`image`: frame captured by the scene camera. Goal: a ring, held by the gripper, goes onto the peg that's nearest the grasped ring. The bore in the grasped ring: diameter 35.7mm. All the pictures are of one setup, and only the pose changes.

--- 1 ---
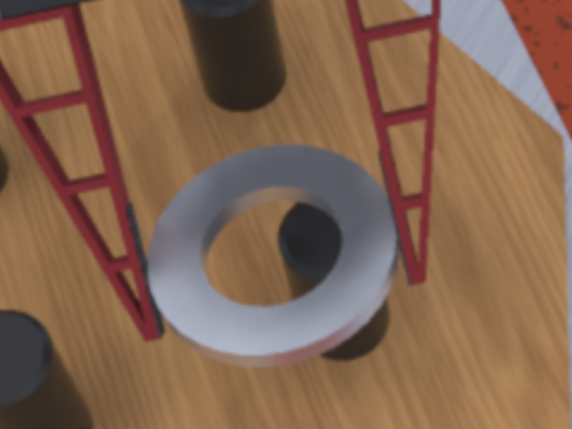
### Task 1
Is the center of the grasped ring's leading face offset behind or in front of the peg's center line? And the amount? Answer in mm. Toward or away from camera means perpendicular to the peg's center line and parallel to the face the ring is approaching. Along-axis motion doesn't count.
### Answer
in front, 9 mm
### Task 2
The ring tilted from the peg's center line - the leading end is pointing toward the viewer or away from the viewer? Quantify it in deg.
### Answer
toward, 9°
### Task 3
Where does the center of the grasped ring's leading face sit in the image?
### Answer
x=276, y=259
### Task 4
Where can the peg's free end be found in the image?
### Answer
x=327, y=232
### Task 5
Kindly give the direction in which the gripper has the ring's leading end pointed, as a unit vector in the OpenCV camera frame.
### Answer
[0.11, 0.61, 0.78]

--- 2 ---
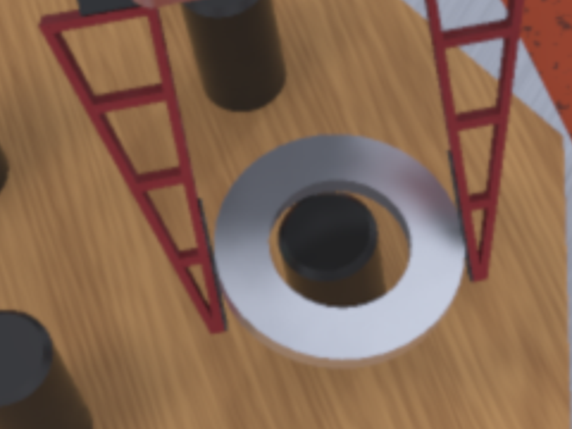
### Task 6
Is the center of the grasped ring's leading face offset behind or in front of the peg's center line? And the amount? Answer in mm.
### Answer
in front, 10 mm
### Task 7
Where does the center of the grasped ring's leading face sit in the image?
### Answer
x=338, y=253
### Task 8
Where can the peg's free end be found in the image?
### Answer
x=327, y=232
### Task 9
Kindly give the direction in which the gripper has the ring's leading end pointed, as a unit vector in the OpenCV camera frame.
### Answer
[-0.15, 0.51, 0.85]

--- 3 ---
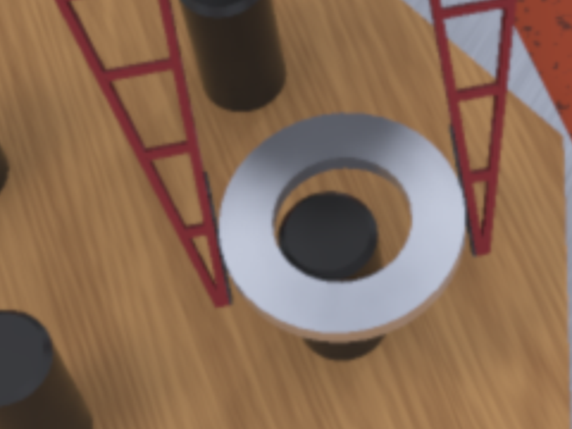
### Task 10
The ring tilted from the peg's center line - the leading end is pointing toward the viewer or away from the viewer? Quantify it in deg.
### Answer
0°
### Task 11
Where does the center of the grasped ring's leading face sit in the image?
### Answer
x=344, y=229
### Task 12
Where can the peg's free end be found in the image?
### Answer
x=327, y=232
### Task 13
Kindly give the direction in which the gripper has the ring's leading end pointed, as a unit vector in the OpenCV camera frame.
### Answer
[0.01, 0.50, 0.86]

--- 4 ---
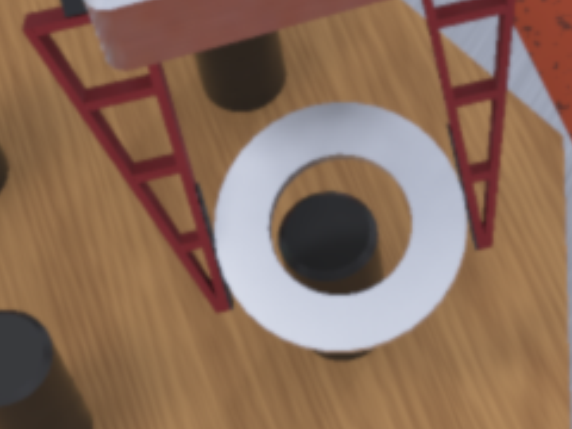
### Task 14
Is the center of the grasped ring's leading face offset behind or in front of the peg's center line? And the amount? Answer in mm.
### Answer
in front, 5 mm
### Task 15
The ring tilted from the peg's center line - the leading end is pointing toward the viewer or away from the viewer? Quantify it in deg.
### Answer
away, 16°
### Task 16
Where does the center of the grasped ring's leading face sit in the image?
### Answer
x=342, y=228
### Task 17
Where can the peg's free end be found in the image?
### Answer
x=327, y=232
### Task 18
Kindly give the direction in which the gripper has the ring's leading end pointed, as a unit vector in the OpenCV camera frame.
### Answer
[0.01, 0.24, 0.97]

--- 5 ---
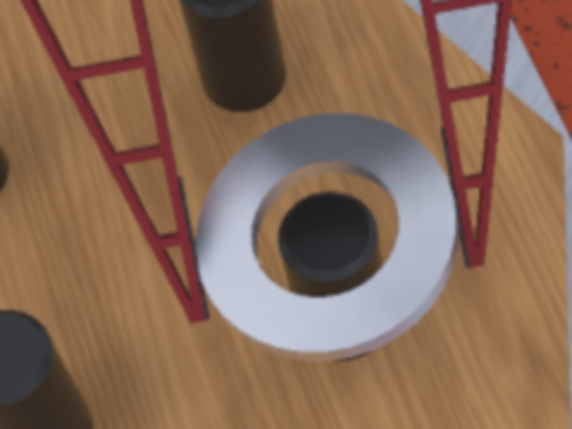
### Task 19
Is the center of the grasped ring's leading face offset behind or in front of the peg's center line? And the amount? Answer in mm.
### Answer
in front, 17 mm
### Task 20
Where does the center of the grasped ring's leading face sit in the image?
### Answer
x=329, y=239
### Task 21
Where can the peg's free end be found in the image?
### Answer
x=327, y=232
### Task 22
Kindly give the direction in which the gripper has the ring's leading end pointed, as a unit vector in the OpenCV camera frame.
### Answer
[0.12, 0.48, 0.87]
